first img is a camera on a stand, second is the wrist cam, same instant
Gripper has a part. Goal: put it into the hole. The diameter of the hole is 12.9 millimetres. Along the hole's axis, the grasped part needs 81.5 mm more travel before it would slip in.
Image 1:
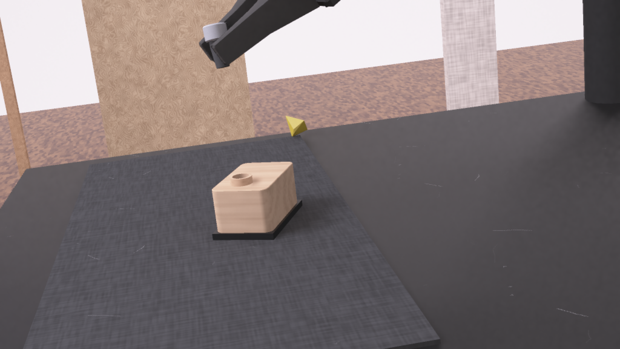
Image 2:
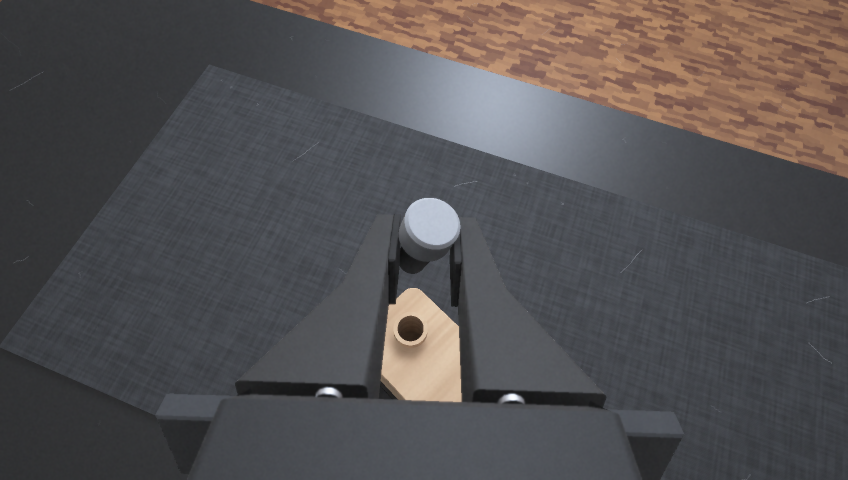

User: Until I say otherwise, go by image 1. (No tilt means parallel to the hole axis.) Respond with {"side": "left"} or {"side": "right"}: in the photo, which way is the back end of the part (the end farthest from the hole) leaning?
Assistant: {"side": "left"}
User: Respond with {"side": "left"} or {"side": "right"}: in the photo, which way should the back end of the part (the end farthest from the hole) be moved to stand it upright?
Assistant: {"side": "right"}
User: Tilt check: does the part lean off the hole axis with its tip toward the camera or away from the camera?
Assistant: Toward
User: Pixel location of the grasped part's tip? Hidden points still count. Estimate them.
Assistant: (223, 67)
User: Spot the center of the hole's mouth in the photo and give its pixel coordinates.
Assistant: (240, 176)
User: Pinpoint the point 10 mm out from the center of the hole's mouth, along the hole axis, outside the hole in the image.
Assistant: (238, 163)
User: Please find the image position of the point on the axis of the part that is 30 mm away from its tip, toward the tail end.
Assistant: (214, 25)
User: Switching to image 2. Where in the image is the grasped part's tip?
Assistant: (411, 260)
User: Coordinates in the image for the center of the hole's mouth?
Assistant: (410, 328)
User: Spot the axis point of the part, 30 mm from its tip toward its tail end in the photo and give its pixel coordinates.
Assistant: (432, 222)
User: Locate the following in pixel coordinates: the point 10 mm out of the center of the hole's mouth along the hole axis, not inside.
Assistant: (410, 322)
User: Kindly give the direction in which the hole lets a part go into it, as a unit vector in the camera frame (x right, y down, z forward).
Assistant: [-0.01, 0.42, 0.91]
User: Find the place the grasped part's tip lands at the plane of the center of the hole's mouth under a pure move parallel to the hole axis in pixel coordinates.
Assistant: (413, 325)
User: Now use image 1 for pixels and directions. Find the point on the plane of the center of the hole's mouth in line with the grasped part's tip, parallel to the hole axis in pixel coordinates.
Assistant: (237, 176)
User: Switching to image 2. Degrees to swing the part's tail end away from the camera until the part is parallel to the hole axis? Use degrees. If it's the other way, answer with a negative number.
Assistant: 0.8
